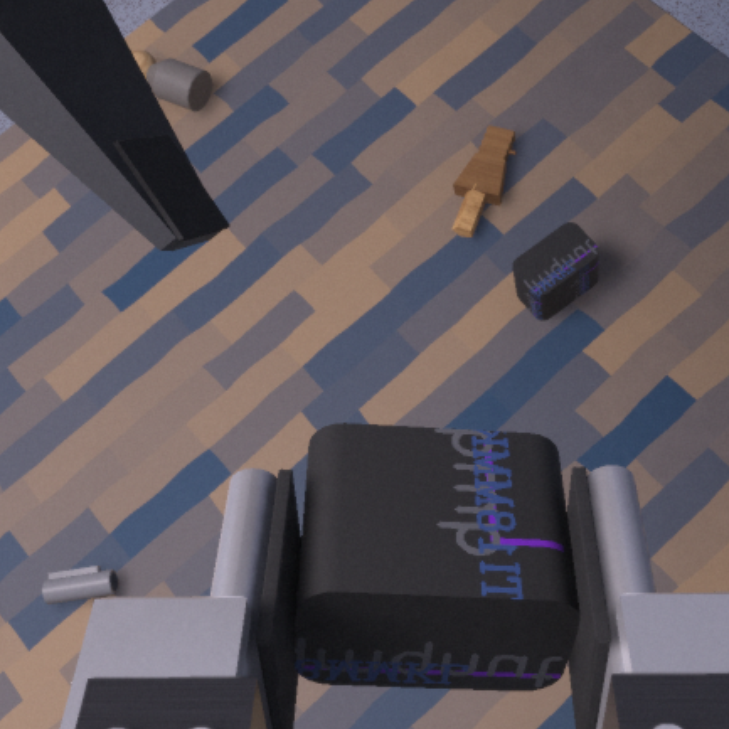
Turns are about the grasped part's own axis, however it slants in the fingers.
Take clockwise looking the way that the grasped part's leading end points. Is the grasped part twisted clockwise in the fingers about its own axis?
yes

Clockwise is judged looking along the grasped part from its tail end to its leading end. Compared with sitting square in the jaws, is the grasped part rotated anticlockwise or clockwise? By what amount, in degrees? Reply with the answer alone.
6 deg clockwise
